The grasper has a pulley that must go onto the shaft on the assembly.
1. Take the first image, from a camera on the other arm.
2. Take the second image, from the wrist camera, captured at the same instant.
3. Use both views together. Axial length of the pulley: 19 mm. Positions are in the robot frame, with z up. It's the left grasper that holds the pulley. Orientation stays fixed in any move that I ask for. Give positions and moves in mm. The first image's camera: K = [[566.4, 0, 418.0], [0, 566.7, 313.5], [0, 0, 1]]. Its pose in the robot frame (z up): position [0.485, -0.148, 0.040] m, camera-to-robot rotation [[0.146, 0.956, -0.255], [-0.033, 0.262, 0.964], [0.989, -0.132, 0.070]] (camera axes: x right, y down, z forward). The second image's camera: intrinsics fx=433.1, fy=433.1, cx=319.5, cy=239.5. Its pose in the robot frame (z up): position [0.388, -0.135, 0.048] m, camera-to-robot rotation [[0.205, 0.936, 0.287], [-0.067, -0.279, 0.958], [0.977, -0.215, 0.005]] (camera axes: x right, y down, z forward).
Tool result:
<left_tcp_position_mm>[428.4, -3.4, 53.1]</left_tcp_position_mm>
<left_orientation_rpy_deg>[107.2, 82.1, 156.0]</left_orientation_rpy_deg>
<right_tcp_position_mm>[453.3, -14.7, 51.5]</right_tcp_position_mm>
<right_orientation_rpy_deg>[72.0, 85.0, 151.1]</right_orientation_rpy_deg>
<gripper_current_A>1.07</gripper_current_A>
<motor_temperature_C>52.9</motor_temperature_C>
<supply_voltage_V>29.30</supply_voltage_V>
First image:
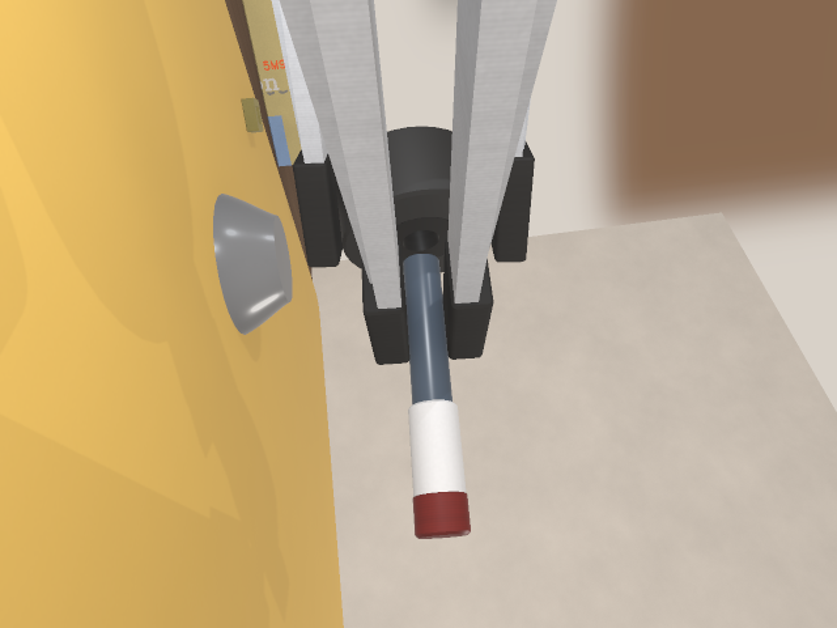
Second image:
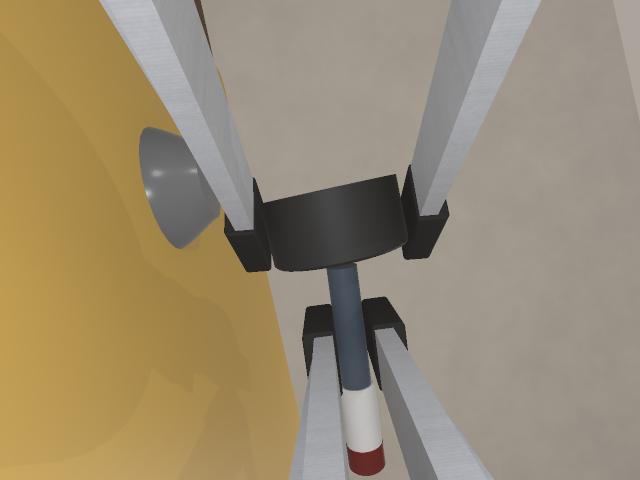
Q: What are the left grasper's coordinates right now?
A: [428.4, -3.4, 53.1]
